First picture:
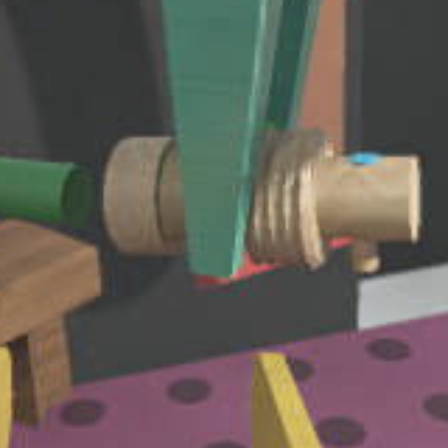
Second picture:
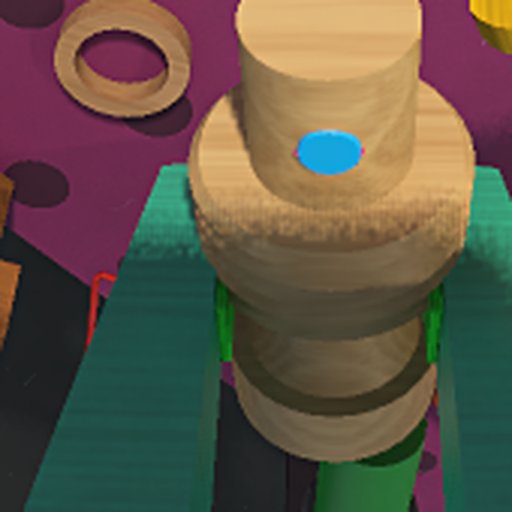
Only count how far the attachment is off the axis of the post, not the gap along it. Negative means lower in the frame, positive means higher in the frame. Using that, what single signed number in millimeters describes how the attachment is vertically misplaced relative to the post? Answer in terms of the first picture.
+1.2 mm

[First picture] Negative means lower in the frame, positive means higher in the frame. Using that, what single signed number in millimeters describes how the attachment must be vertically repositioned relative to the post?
-1.2 mm

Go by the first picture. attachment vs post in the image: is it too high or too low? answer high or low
high

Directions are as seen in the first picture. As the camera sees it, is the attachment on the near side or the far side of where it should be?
the far side

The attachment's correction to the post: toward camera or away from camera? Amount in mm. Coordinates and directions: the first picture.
Toward camera, 5.0 mm.

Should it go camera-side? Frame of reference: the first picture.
Yes.

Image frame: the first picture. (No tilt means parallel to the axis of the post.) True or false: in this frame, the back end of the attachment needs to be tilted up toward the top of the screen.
False

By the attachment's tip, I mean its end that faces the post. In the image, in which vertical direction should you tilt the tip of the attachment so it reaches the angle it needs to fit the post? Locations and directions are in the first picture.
Up

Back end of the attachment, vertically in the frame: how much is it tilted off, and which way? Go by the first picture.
5°, up

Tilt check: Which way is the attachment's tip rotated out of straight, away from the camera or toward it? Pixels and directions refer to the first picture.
The tip is rotated 2° toward the camera.
